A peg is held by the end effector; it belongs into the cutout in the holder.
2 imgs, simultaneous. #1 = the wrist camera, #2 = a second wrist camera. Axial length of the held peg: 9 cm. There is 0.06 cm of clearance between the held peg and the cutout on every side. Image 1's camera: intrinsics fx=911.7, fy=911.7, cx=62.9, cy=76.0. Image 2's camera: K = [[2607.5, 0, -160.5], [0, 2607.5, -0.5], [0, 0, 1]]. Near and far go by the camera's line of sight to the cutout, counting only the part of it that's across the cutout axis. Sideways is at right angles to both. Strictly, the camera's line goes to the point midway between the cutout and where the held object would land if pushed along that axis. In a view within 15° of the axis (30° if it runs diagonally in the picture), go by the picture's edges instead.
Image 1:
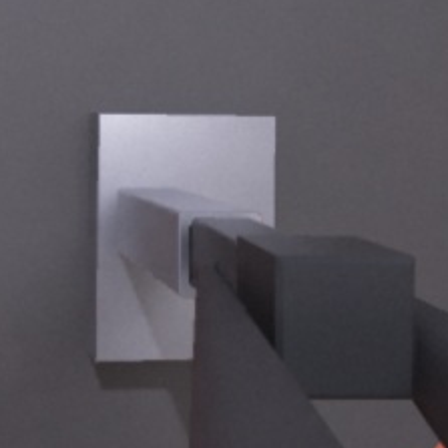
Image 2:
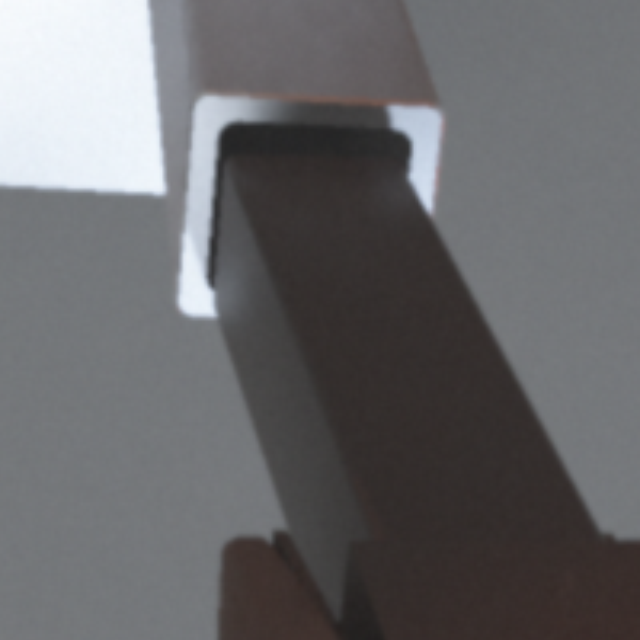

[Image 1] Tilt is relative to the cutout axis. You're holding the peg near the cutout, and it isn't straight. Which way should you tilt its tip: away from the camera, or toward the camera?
toward

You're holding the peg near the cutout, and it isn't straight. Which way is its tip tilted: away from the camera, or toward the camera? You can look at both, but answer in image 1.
away

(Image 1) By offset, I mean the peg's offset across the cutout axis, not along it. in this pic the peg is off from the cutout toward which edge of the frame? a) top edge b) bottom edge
a

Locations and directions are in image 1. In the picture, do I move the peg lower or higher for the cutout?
Move it lower in the picture.
